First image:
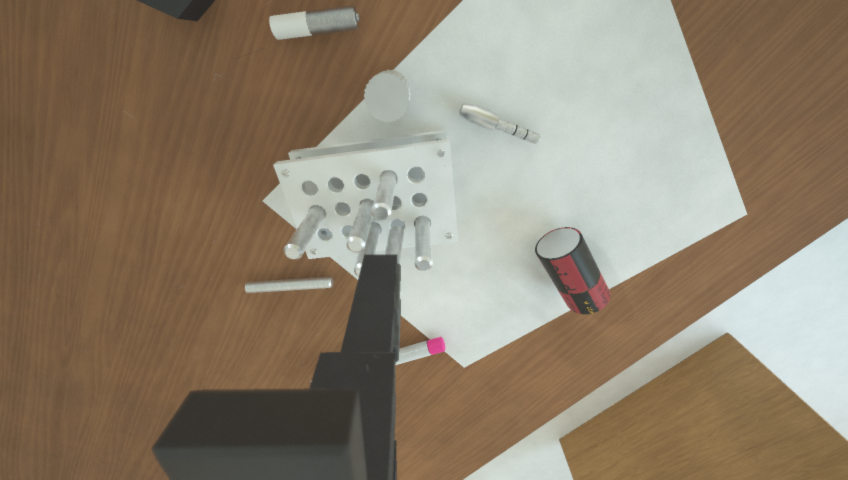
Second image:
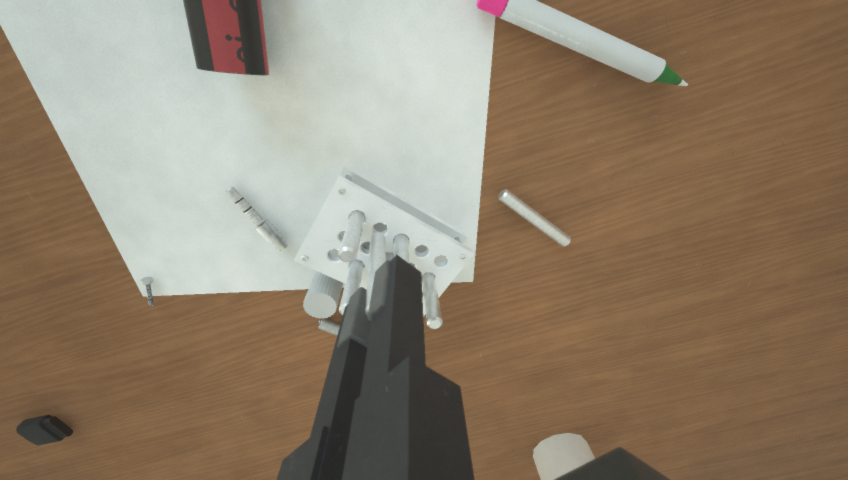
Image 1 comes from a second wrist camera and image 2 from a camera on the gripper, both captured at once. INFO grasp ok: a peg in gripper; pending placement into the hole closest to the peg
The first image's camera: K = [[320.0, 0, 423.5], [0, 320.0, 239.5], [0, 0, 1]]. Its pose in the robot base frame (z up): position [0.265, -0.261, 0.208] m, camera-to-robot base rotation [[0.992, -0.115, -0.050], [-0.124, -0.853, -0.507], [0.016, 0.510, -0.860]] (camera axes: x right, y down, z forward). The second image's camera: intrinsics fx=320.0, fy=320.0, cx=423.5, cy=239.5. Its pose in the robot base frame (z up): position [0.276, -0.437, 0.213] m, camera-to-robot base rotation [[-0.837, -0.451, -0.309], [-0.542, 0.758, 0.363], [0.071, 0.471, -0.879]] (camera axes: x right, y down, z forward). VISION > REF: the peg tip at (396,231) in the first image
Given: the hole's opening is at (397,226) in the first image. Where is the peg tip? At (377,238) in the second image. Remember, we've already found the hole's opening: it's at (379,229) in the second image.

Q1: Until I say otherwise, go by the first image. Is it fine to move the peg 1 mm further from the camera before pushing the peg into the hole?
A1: No. Swing the peg's tail end 2.6 degrees nearer to the camera, pivoting on its tip. Then make that move, and slide it straight in.
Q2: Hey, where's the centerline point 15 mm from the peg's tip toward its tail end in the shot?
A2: (394,245)
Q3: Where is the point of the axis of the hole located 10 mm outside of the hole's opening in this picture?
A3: (396,234)
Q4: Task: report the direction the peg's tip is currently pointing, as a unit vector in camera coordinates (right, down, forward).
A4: [0.01, -0.55, 0.84]
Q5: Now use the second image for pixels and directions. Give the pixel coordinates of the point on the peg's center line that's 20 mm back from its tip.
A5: (377,254)
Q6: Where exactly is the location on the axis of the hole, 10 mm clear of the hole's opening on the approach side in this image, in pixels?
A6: (379,237)
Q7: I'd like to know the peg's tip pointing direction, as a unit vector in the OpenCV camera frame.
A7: [-0.12, -0.46, 0.88]
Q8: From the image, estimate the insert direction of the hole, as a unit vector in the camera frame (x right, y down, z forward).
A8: [-0.07, -0.47, 0.88]
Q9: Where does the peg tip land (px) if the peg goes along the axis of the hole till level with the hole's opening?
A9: (378,231)
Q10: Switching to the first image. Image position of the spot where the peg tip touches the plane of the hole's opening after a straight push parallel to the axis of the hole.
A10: (397,224)
